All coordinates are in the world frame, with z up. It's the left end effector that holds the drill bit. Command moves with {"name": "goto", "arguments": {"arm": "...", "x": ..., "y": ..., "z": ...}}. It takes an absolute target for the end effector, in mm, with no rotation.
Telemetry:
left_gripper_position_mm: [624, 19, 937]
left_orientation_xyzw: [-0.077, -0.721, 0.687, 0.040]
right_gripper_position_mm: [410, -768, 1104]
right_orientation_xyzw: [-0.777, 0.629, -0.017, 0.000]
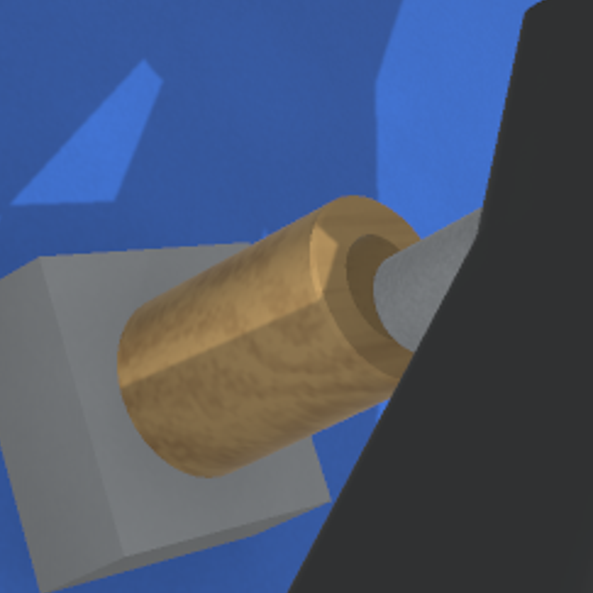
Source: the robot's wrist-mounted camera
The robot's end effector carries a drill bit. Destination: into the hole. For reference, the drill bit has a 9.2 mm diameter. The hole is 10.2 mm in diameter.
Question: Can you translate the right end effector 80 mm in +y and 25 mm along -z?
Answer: {"name": "goto", "arguments": {"arm": "right", "x": 410, "y": -688, "z": 1079}}
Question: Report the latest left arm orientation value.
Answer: [-0.077, -0.721, 0.687, 0.040]
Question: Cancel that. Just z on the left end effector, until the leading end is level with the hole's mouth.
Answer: {"name": "goto", "arguments": {"arm": "left", "x": 624, "y": 19, "z": 935}}
